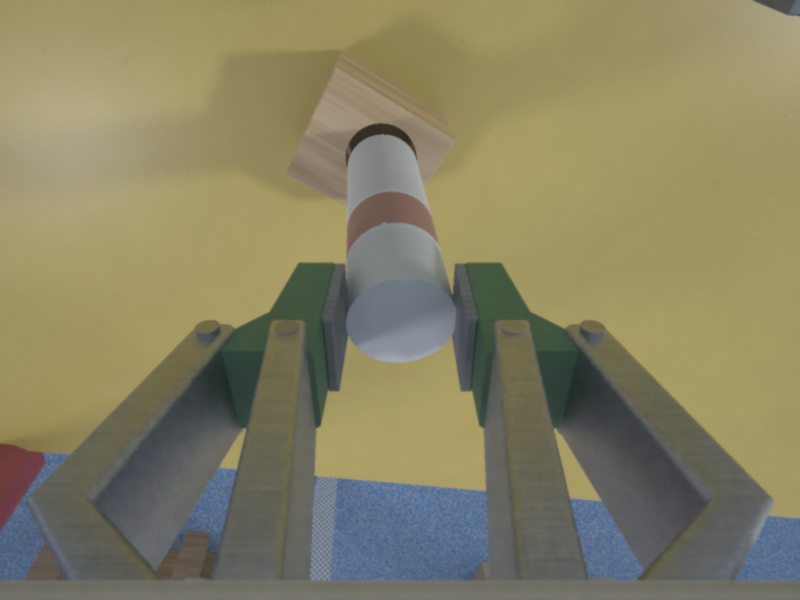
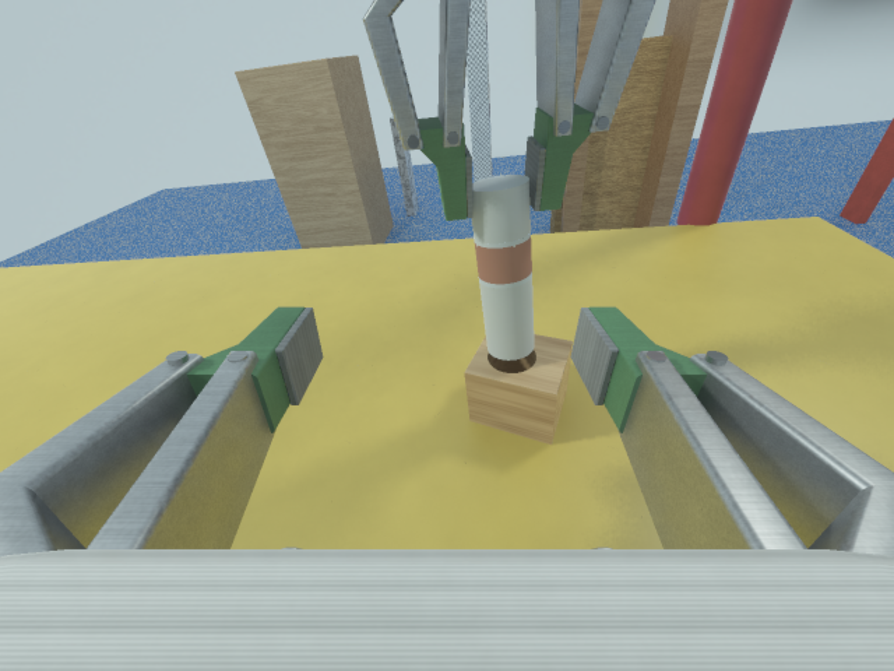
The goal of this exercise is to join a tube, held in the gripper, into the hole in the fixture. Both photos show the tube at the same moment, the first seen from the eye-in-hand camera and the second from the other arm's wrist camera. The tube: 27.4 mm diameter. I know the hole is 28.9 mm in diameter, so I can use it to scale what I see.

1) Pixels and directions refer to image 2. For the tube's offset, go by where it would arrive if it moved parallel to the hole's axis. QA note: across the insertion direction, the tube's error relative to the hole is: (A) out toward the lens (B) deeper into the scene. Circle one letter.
B
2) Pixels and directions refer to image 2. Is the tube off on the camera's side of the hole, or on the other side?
the other side
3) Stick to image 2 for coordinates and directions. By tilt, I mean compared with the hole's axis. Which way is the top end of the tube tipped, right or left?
It's tipped left.
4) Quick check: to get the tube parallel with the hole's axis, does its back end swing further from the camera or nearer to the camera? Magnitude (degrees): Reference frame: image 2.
nearer, 3 deg
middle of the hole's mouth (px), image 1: (381, 159)
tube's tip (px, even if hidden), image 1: (382, 168)
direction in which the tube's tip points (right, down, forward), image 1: [-0.08, -0.62, 0.78]
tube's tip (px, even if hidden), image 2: (510, 346)
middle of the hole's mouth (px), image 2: (511, 356)
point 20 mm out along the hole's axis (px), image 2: (511, 330)
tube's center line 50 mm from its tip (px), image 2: (504, 269)
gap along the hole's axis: 7 mm
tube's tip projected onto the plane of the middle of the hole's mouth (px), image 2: (510, 355)
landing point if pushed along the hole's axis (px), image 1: (382, 162)
